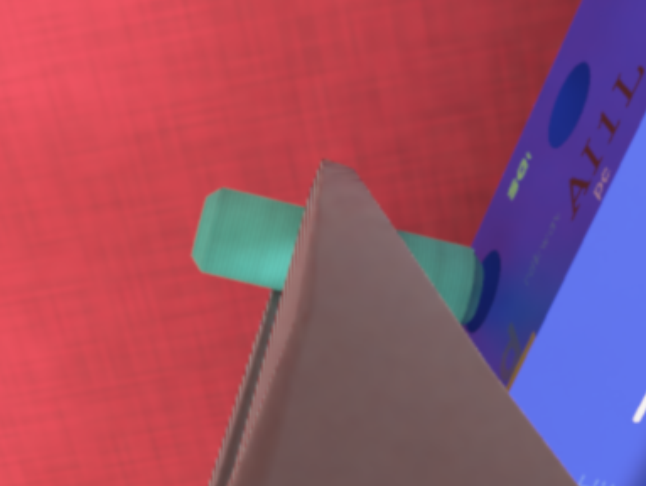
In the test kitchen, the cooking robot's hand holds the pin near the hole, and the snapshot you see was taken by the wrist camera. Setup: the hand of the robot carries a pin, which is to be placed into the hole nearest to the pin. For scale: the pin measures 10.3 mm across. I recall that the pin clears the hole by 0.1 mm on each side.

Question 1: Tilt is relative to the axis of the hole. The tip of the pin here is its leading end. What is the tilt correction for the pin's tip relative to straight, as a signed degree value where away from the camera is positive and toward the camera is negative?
+3°

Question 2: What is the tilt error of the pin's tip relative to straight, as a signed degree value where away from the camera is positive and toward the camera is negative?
-3°

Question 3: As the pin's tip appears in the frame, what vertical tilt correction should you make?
Tip tilted down
